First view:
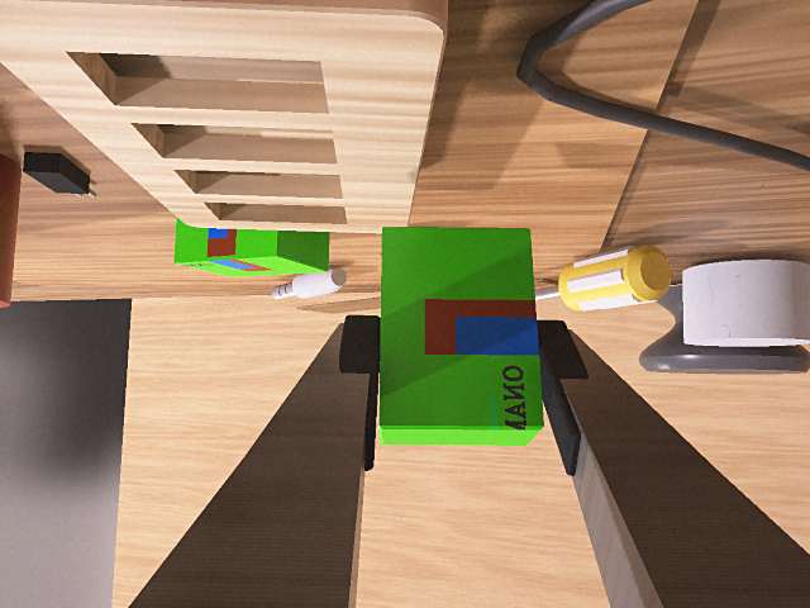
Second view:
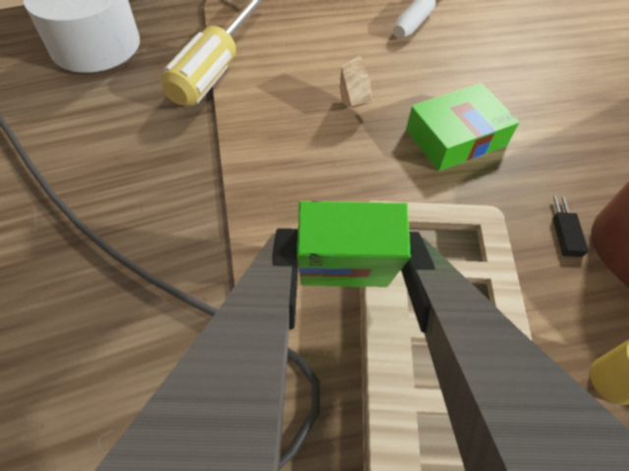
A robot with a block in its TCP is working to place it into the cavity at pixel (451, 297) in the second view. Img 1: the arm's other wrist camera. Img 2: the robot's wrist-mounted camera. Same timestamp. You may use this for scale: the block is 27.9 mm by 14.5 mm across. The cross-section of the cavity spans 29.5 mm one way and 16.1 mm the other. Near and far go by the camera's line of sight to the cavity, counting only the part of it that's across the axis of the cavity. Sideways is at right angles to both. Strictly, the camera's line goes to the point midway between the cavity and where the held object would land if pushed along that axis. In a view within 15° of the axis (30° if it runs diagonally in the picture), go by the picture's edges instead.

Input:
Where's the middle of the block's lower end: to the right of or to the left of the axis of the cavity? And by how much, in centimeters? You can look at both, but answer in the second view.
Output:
Left, 3.6 cm
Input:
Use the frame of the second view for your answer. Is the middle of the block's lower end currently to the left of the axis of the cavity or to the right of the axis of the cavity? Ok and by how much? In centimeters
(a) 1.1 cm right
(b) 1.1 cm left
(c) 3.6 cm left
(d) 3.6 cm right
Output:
c
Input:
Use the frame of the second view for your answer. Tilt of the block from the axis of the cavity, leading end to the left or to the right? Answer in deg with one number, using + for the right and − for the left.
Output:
-4.9
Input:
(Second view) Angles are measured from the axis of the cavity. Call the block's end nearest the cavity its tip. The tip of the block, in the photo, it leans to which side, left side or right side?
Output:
left
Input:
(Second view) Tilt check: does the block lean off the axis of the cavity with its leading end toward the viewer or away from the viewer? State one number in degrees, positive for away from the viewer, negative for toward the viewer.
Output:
14.5
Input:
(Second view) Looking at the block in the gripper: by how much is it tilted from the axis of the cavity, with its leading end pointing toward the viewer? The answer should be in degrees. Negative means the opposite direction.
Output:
-14.5
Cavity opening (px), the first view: (263, 185)
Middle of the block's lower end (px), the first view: (453, 243)
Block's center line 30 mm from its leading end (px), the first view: (456, 391)
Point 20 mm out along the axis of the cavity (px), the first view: (258, 289)
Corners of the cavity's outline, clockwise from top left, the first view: (172, 169), (339, 175), (343, 198), (195, 193)
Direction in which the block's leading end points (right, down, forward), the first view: [0.00, -0.93, 0.37]
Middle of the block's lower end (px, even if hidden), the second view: (343, 265)
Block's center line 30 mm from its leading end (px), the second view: (350, 238)
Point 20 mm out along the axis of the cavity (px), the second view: (468, 269)
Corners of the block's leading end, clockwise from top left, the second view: (303, 244), (384, 246), (385, 286), (302, 284)
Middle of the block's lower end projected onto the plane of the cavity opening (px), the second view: (341, 277)
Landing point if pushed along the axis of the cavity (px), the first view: (453, 199)
